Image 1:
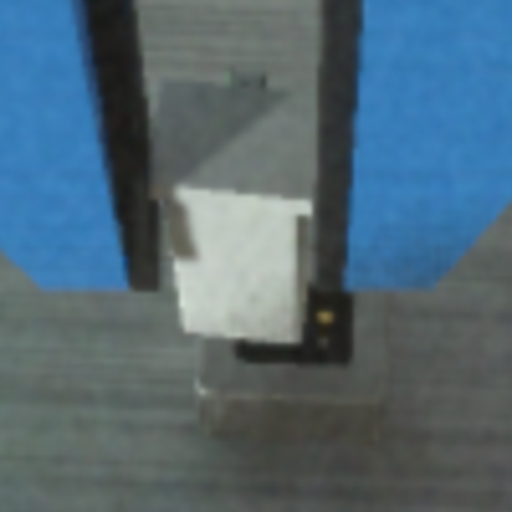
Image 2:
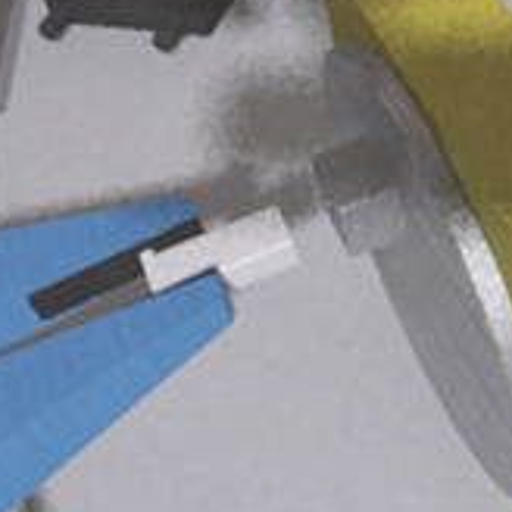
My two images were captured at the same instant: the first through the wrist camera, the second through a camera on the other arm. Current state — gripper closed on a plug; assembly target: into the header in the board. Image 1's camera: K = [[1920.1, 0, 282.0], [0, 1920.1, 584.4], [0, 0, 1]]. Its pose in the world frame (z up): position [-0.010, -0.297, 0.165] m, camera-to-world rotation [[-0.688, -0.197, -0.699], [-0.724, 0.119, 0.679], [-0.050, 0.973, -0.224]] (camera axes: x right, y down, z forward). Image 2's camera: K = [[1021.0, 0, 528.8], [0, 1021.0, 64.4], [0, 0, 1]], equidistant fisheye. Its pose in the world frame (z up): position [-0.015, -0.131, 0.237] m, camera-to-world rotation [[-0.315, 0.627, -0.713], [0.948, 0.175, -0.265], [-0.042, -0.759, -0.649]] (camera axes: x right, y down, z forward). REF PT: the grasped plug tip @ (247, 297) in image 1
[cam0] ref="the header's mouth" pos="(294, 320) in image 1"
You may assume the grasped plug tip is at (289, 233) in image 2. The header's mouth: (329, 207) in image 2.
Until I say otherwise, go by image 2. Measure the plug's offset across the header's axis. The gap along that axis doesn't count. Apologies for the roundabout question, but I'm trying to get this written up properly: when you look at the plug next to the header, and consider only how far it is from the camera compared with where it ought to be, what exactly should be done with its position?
Move it farther from the camera

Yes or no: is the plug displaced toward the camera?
Yes

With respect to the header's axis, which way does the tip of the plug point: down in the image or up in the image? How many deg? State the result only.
up, 1.5 degrees

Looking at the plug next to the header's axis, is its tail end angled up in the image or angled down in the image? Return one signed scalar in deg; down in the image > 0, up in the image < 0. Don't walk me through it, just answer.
+1.5

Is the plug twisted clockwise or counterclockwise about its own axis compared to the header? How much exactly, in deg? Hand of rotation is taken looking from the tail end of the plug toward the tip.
clockwise, 4.0 degrees
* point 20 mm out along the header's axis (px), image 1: (296, 211)
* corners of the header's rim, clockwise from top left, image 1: (238, 274), (355, 280), (351, 367), (233, 361)
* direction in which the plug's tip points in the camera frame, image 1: [0.01, 0.25, 0.97]
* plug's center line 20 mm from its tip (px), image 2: (175, 280)
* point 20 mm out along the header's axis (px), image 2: (217, 251)
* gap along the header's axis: 8.0 mm
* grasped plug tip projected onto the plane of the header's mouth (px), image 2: (334, 215)
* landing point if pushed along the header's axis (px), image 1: (248, 337)

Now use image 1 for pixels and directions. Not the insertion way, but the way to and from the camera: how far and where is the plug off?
1.3 mm too close to the camera

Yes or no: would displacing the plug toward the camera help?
No
